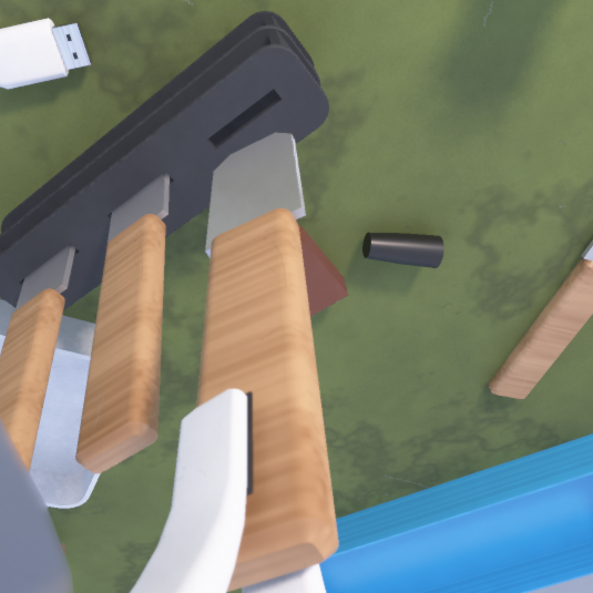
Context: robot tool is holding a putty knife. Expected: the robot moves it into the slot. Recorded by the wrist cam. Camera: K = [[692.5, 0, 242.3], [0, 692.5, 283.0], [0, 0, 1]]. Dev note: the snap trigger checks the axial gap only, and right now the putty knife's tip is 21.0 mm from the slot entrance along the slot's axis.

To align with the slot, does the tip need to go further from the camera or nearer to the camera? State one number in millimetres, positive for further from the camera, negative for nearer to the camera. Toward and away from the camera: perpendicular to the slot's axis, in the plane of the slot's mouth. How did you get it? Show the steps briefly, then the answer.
Tip at [253, 145], slot at [243, 119]
Gap along the axis ≈ 21.0 mm
Pushed straight in, it lands at [248, 114]
Its miss has a component of 4.6 px nearer to the camera
Scale that way ≈ 2.94 px/mm
Offset = 4.6 / 2.94 = 1.6 mm
So: 1.6
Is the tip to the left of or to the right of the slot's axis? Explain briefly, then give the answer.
Tip at [253, 145], slot at [243, 119]
Gap along the axis ≈ 21.0 mm
Pushed straight in, it lands at [248, 114]
Its miss has a component of 5.1 px to the right
Scale that way ≈ 3.16 px/mm
Offset = 5.1 / 3.16 = 1.6 mm
So: Right
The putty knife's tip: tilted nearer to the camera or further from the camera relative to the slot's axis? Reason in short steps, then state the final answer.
If it were straight, the putty knife would be seen about 27° from end-on
It's seen about 22° from end-on
Its tail end leans 27 - 22 = 5° nearer to the camera, so its tip points further from the camera
So: Further
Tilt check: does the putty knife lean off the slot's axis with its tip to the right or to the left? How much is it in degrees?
Right, 3°
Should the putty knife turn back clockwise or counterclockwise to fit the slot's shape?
counterclockwise
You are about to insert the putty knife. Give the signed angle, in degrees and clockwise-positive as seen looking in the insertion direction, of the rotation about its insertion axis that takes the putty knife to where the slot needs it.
-11°
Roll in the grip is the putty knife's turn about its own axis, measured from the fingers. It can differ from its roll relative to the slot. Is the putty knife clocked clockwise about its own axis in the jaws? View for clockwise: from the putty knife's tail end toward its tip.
Yes
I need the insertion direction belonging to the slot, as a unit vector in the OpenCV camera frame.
[-0.07, -0.62, 0.78]
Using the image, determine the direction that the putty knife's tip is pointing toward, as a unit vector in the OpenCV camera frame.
[0.01, -0.55, 0.84]
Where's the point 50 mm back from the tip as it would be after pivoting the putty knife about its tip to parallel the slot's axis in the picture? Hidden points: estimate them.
[270, 243]
